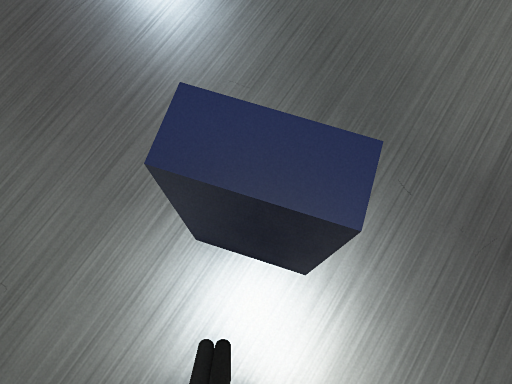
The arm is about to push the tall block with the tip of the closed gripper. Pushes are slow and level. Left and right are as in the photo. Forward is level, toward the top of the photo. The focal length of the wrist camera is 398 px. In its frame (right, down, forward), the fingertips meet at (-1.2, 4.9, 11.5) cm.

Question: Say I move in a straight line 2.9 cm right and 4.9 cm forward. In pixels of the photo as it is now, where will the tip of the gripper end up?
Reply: (307, 200)

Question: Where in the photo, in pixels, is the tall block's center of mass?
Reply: (260, 205)

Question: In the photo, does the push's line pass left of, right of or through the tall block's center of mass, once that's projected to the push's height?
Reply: Right of it

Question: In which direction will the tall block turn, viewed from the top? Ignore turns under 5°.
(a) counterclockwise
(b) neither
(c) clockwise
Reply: a

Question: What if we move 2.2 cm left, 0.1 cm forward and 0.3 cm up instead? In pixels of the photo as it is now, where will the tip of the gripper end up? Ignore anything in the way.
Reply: (137, 356)

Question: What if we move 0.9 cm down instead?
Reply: (217, 357)

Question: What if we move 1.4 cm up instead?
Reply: (210, 366)

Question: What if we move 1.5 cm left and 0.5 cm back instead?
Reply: (163, 379)
